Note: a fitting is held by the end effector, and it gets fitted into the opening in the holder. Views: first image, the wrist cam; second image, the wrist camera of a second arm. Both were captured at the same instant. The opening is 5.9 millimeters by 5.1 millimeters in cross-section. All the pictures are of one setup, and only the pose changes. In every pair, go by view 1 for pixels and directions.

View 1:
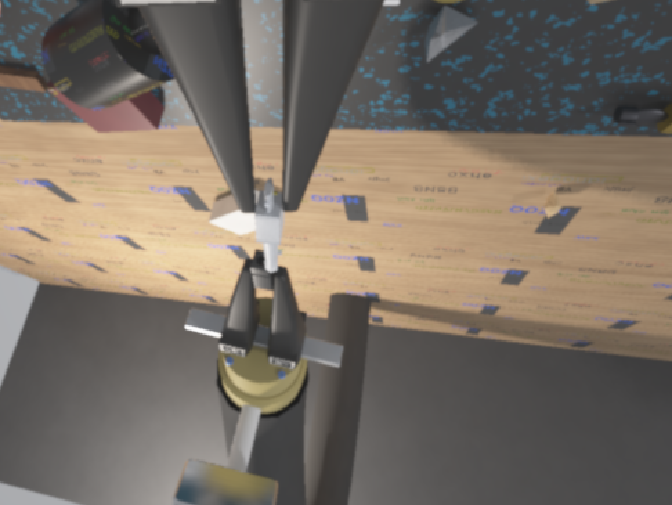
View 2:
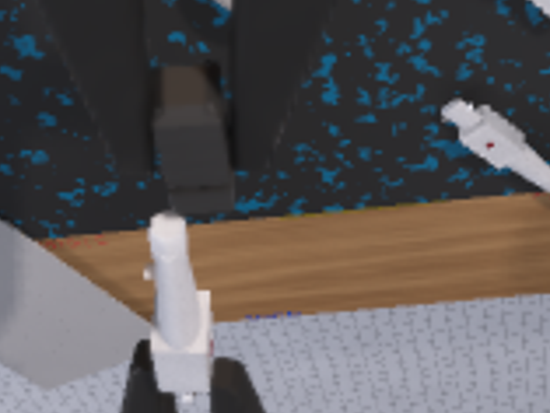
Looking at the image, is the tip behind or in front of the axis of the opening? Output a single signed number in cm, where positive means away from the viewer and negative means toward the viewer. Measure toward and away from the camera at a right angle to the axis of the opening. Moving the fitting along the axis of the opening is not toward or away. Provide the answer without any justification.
-0.60
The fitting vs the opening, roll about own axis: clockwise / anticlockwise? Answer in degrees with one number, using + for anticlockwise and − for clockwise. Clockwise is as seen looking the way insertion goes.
5.2
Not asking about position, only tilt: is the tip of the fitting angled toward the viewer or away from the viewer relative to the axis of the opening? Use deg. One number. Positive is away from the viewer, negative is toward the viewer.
1.3
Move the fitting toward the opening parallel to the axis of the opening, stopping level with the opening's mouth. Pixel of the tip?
(272, 270)

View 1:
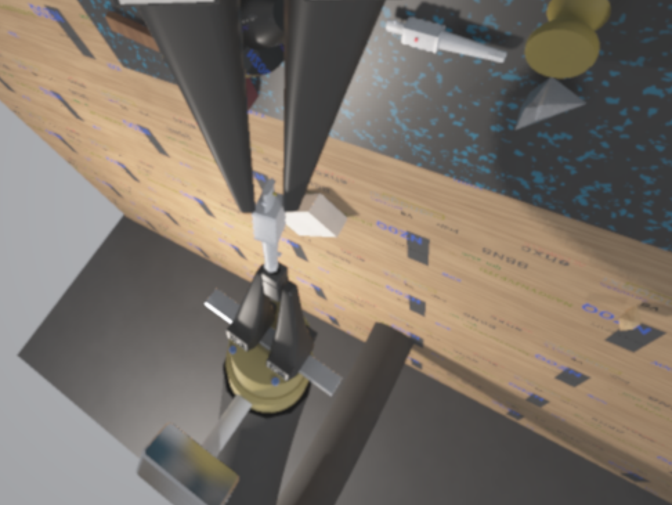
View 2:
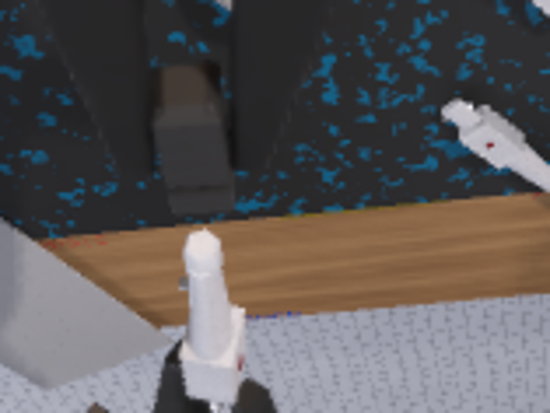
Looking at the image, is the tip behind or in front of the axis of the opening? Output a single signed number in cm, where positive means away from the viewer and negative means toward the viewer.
-0.36
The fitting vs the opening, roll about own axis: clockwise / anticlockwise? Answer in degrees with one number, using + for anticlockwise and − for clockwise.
14.5
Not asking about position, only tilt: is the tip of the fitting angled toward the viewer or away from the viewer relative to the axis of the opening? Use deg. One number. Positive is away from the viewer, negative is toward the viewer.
1.6
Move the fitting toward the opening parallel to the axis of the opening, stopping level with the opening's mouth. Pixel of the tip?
(272, 277)

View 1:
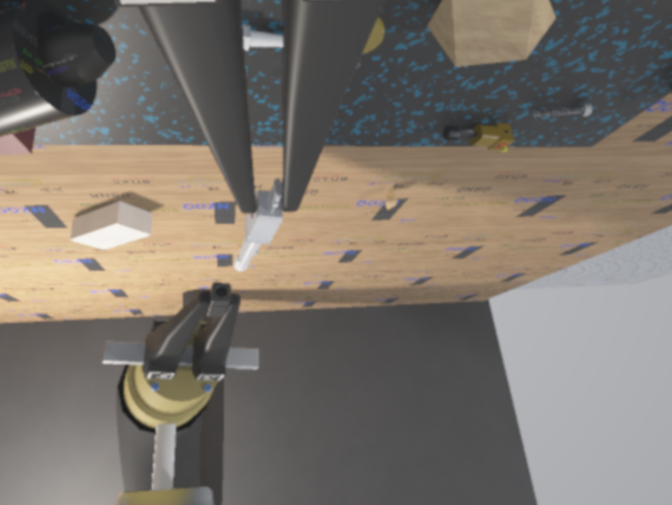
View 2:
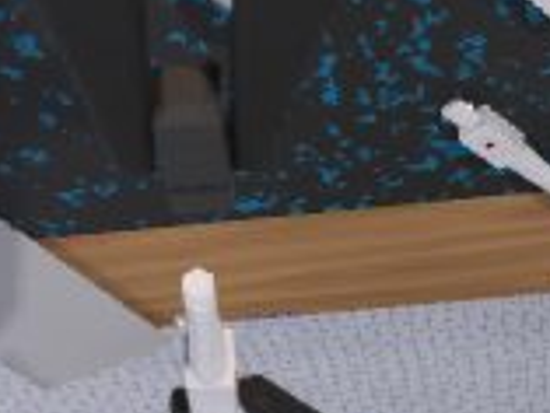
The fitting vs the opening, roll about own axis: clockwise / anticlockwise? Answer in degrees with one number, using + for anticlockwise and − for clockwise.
0.0
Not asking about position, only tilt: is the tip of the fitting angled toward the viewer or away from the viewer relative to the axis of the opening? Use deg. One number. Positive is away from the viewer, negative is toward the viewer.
-0.7
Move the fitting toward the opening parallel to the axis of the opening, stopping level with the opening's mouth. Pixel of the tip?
(229, 292)
